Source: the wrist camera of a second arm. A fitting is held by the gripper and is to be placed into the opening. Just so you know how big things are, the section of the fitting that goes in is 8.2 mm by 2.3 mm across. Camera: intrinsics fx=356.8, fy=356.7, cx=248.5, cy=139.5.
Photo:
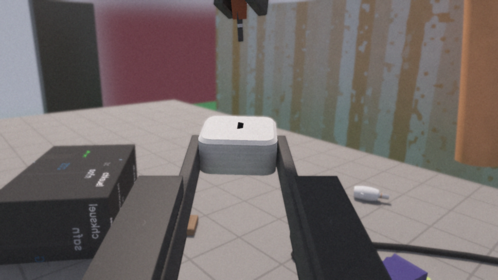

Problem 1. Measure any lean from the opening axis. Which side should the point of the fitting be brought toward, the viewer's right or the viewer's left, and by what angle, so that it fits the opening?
The viewer's left, 3°
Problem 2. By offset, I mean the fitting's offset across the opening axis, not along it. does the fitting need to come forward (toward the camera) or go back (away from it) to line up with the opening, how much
forward, 3.5 mm
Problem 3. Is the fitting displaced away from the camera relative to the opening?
Yes
